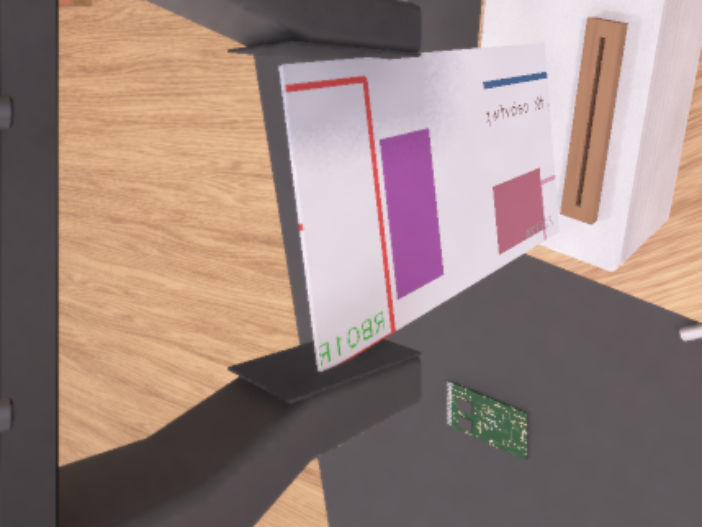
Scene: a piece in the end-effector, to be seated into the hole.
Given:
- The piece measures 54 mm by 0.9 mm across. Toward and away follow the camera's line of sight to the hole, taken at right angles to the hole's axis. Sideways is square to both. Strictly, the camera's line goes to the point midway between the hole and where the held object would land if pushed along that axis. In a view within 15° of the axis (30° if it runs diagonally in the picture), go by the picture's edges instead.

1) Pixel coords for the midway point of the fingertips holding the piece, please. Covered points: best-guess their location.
x=386, y=199
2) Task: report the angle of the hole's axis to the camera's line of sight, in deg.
28
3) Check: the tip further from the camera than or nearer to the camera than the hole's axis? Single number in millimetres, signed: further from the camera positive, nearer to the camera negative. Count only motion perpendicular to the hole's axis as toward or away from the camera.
1.3
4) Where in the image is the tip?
x=551, y=138
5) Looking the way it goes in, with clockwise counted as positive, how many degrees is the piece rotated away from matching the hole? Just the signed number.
-15
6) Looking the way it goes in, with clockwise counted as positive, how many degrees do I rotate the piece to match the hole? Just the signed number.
+15
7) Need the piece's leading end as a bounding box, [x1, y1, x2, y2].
[542, 47, 559, 226]
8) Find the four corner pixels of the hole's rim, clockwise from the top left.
x=599, y=39, x=604, y=40, x=580, y=203, x=575, y=202
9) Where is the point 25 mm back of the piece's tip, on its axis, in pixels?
x=501, y=155
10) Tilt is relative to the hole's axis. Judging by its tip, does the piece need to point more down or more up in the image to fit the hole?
up
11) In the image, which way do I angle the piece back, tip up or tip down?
Tip up
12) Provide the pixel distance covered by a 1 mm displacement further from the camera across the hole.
2.9
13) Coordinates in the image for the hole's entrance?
x=589, y=124
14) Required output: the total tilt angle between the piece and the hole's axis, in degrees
3
